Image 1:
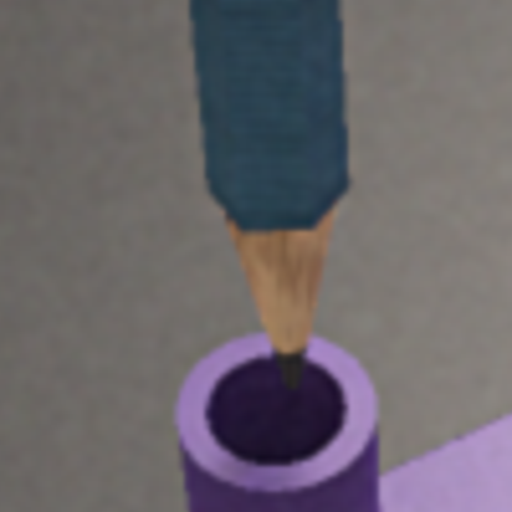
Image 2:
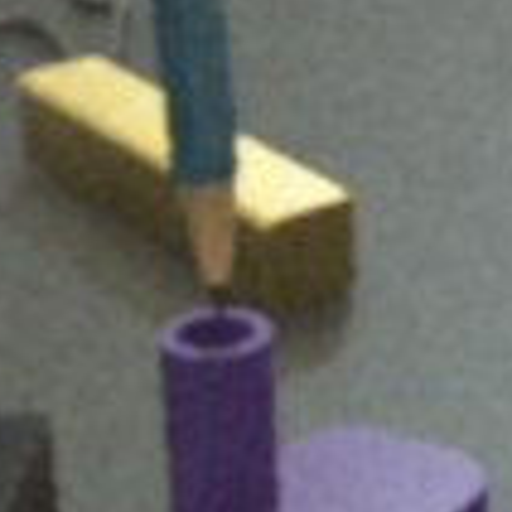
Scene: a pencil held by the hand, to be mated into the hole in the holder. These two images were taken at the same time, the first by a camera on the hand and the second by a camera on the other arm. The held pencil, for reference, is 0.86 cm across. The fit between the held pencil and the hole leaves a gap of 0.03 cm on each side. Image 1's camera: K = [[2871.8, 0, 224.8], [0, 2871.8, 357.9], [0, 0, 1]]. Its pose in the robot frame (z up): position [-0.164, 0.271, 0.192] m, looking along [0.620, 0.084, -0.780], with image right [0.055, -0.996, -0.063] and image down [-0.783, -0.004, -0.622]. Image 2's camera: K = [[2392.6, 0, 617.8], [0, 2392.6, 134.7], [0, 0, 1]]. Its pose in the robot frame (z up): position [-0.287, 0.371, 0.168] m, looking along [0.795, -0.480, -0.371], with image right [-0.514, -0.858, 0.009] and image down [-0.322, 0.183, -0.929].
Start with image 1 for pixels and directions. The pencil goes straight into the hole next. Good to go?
Not yet. Tilt the pencil's top 5.4 degrees to the near side, pivoting on its lower end. Move the pencil 1.2 mm left and 0.7 mm to the near side. Then guide it straight in.
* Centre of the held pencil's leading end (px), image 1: (292, 384)
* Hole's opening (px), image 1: (276, 409)
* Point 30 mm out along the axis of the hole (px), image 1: (250, 87)
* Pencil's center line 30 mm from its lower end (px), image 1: (266, 23)
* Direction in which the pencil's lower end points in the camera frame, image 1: [0.07, 0.69, 0.72]
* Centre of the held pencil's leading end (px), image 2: (220, 315)
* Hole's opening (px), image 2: (215, 332)
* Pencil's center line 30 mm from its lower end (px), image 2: (194, 65)
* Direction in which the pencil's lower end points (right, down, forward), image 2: [0.05, 0.95, 0.30]
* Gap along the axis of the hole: 1.6 mm
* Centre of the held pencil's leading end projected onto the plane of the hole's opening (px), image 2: (221, 327)
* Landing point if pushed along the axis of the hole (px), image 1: (294, 399)
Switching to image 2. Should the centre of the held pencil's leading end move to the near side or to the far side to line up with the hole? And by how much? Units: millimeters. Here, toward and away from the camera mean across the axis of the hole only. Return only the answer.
Near side, 1.1 mm
